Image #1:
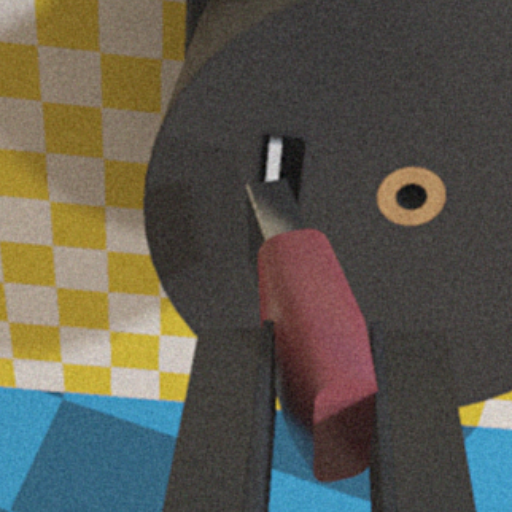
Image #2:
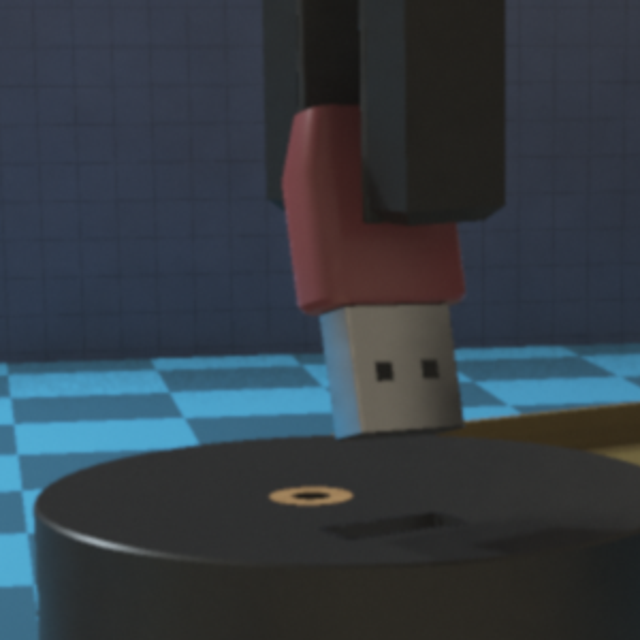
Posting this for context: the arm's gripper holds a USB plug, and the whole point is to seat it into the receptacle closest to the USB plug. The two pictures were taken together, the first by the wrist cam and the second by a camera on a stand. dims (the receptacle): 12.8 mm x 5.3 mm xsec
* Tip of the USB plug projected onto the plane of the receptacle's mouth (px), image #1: (271, 183)
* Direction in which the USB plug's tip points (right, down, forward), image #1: [-0.28, -0.58, 0.77]
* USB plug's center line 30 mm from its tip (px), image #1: (343, 430)
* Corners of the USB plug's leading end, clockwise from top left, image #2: (334, 442), (362, 435), (466, 427), (437, 434)
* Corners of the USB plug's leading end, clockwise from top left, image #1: (245, 182), (286, 176), (286, 262), (249, 268)
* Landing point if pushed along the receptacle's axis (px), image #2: (401, 527)
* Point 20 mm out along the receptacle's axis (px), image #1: (269, 284)
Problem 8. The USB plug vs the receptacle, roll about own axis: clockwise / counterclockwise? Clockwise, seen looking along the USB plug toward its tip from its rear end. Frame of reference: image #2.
Counterclockwise
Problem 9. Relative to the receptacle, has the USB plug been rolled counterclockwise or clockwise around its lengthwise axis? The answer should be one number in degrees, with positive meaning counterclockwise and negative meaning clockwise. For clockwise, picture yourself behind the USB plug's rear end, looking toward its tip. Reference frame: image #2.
6
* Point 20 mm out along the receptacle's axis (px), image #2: (392, 313)
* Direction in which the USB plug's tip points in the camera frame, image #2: [0.13, 0.99, -0.04]
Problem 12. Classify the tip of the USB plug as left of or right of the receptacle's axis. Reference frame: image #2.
Right
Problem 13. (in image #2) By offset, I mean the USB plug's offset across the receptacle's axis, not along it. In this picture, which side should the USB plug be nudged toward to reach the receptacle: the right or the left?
It should be nudged toward the left.
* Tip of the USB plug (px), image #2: (401, 434)
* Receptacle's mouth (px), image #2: (394, 525)
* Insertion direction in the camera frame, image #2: [0.00, 0.98, 0.21]
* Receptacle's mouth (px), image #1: (279, 182)
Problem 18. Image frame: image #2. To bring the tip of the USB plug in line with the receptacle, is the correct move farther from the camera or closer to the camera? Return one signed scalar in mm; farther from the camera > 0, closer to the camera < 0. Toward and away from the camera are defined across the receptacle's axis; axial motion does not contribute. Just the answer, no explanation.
0.6
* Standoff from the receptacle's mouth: 8.8 mm
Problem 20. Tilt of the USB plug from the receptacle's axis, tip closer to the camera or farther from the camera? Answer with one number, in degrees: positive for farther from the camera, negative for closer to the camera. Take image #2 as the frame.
-15
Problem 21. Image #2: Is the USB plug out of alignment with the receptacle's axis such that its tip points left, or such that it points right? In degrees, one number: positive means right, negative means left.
7
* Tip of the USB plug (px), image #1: (267, 224)
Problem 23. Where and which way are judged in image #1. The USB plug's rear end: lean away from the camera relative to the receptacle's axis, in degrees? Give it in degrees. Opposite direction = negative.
1
